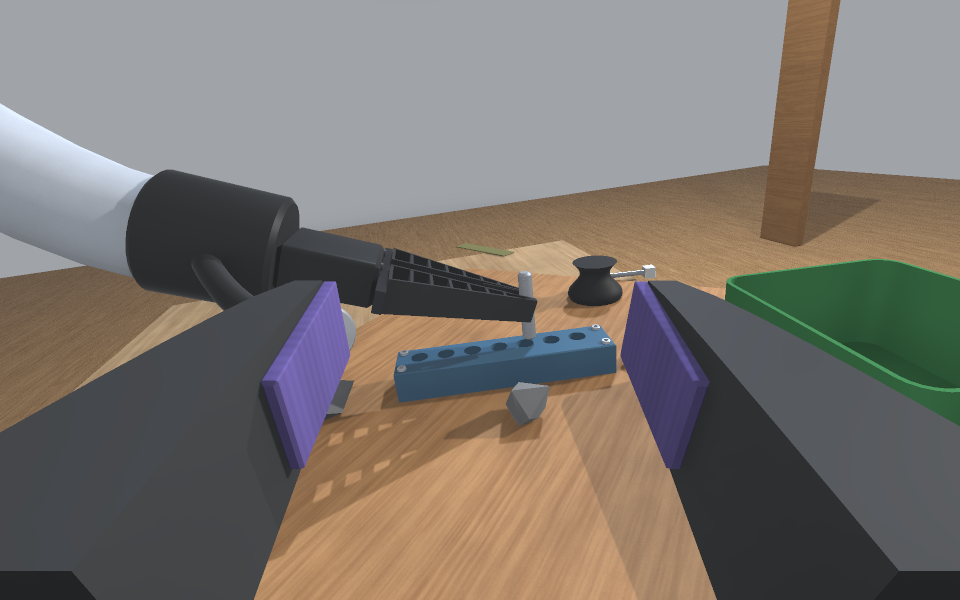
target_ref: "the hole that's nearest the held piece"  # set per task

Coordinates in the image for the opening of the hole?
(524, 343)
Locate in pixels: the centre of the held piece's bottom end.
(529, 338)
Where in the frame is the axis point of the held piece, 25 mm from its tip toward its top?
(527, 306)
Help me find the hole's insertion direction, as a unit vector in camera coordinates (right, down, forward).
[0.10, 0.93, 0.37]
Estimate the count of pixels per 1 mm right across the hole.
1.4
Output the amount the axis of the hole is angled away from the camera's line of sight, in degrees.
63
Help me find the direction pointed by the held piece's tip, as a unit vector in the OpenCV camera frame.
[0.10, 0.94, 0.33]
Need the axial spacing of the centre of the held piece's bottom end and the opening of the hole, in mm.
3.4
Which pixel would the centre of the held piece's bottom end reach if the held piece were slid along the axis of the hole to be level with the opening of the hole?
(529, 342)
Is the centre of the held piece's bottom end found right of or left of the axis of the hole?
right
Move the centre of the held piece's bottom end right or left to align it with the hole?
left
